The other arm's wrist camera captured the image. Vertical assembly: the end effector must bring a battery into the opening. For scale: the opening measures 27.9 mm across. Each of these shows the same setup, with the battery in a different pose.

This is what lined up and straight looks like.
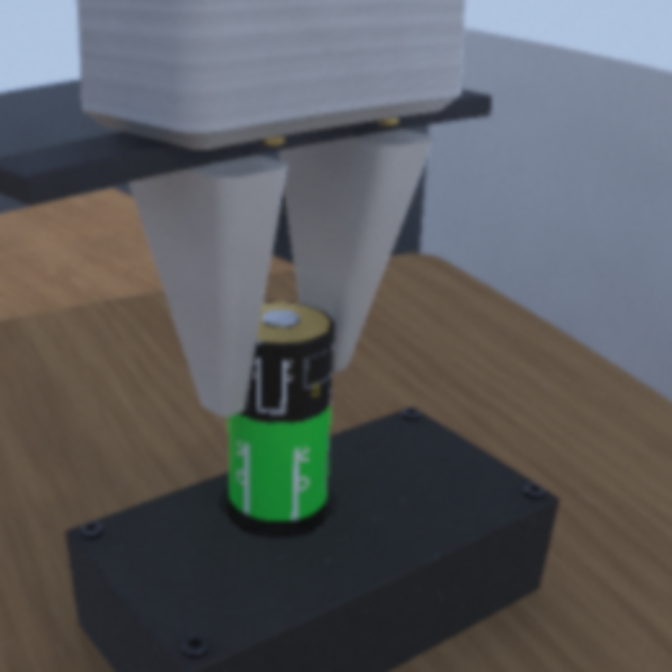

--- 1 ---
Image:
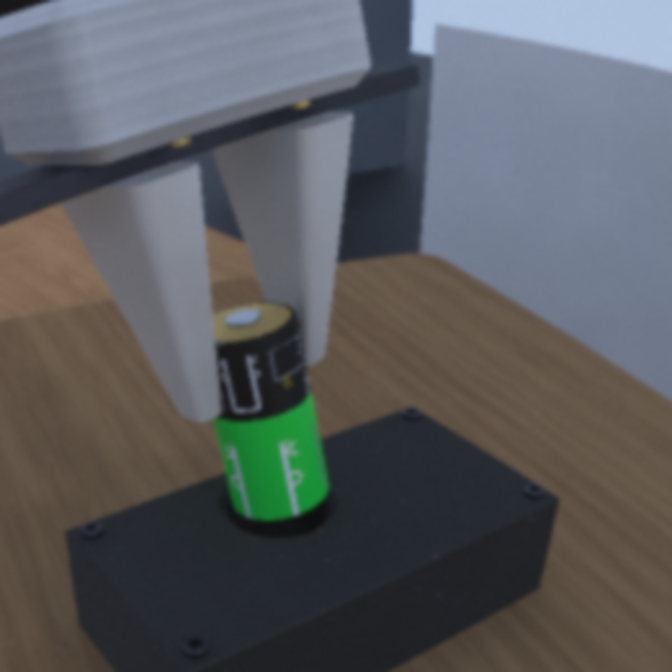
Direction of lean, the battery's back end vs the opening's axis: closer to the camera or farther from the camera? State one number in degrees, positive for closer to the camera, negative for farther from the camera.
-3

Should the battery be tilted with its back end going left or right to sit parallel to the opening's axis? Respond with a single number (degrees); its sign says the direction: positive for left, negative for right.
-11

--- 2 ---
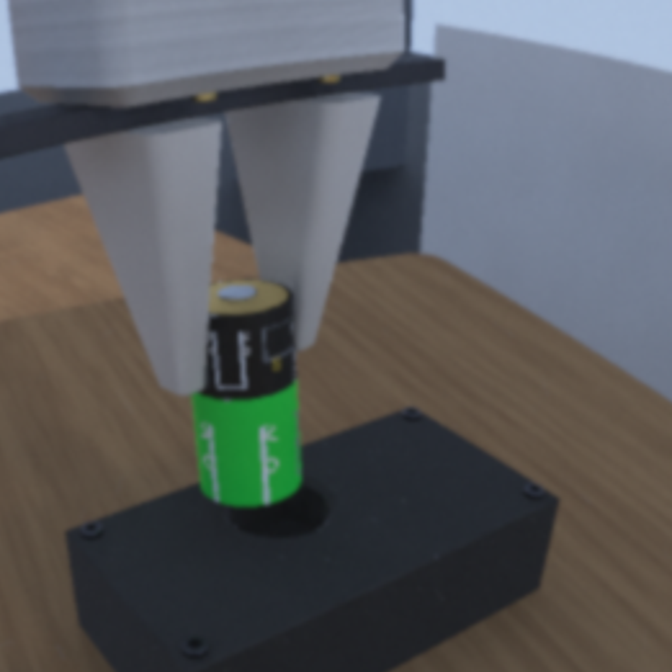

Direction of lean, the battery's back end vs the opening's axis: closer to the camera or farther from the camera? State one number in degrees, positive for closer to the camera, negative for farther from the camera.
-3

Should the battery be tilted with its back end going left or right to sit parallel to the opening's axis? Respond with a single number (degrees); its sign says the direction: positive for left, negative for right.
-4

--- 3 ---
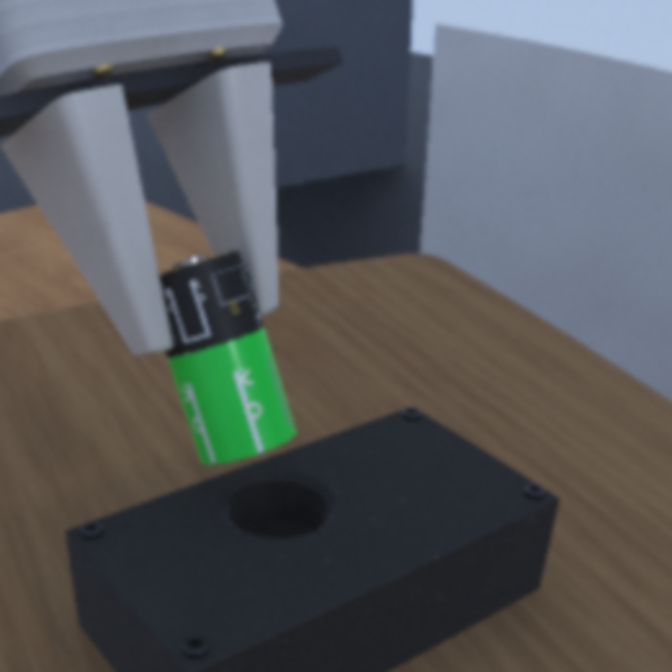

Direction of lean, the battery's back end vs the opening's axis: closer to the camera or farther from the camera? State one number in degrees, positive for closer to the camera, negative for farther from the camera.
-20

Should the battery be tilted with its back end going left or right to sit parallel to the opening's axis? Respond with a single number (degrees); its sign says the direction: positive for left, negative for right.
-17

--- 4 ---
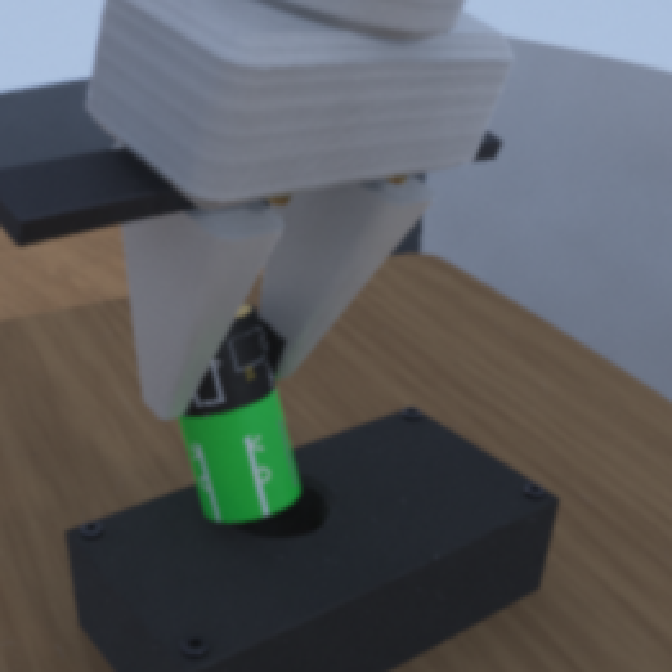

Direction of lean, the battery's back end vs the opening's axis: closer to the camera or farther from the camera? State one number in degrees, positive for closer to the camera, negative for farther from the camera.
-12

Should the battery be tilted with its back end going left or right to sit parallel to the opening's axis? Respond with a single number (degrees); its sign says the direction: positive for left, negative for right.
-14

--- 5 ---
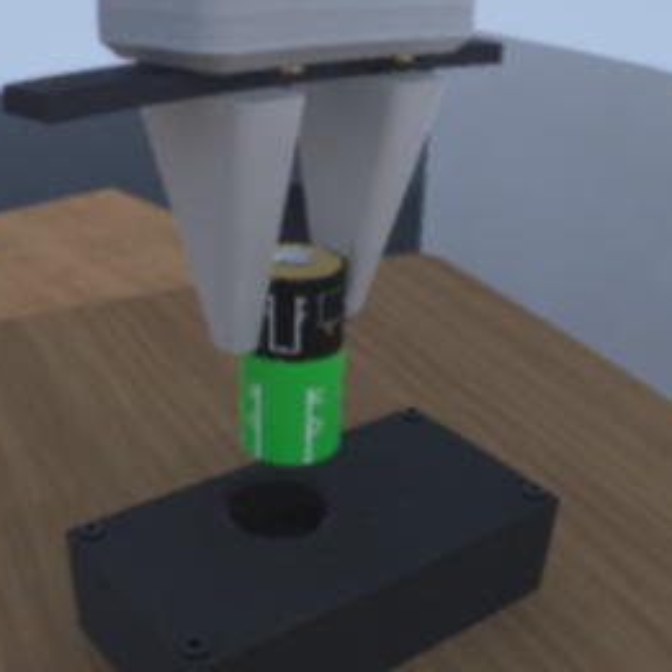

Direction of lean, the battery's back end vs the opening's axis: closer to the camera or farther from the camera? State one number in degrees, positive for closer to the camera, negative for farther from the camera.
0

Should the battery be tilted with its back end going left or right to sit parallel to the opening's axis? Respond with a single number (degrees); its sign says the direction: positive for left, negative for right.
0

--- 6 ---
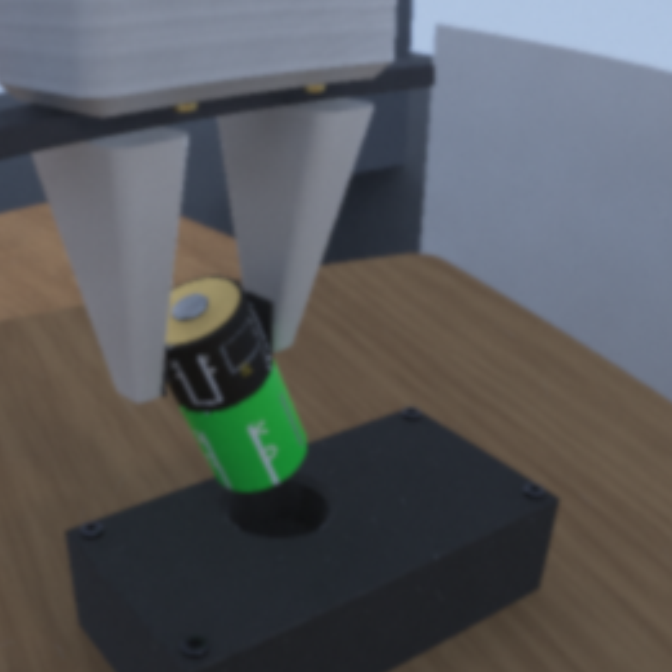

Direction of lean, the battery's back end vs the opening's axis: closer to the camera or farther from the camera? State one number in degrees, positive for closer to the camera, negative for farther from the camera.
14

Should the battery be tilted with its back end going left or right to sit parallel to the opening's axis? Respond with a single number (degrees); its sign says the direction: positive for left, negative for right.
-18

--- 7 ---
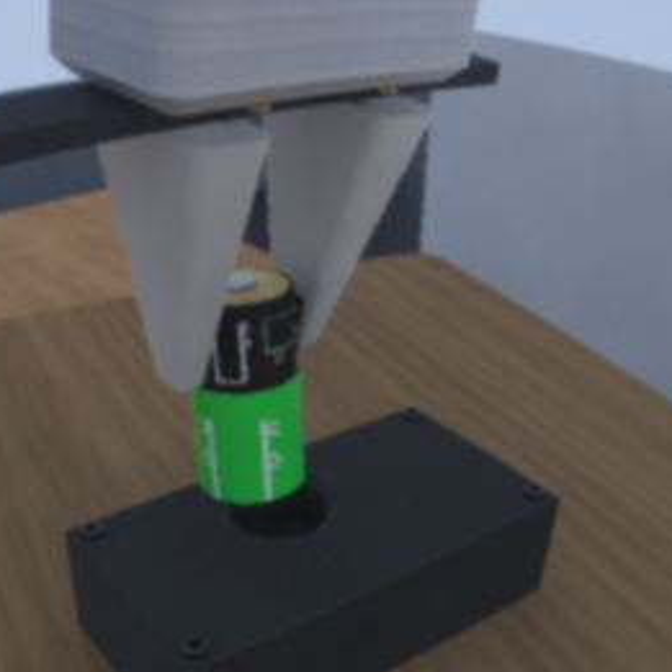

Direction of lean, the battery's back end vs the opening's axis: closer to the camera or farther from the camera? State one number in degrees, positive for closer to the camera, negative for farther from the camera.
-2

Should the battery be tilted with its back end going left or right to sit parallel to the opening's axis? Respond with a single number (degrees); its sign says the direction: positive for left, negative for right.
-4
